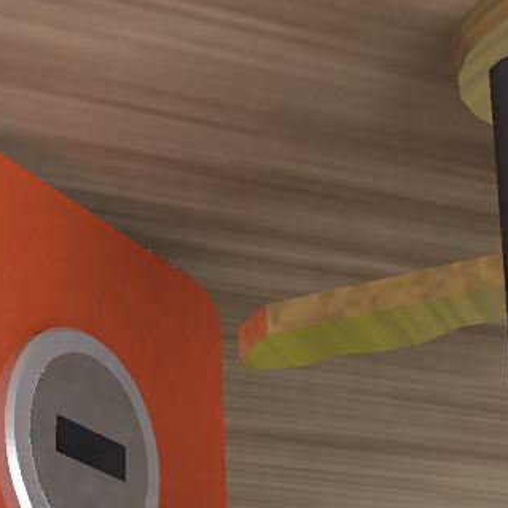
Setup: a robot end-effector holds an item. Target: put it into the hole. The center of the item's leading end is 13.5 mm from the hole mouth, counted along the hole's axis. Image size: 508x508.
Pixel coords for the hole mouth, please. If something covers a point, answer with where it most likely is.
(91, 448)
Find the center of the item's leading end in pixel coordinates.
(245, 349)
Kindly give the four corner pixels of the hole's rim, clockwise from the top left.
(55, 413), (125, 446), (124, 482), (54, 451)
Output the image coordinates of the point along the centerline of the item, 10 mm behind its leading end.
(391, 318)
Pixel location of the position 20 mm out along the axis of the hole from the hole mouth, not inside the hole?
(348, 373)
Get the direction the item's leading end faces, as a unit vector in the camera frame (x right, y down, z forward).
[-0.93, 0.25, 0.25]
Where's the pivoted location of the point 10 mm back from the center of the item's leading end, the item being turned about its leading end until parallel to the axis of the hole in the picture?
(381, 307)
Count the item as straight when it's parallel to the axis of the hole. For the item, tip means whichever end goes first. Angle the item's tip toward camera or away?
away
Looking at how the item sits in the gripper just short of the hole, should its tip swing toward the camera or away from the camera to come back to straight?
Its tip should swing 8° away from the camera.
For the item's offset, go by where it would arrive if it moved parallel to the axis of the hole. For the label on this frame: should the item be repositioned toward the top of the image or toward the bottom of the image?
Bottom
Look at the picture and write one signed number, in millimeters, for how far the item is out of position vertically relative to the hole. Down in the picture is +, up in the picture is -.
-3.3 mm
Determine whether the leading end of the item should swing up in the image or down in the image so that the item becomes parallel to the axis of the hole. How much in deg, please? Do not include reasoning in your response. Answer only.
5° down
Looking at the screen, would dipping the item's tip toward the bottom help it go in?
Yes
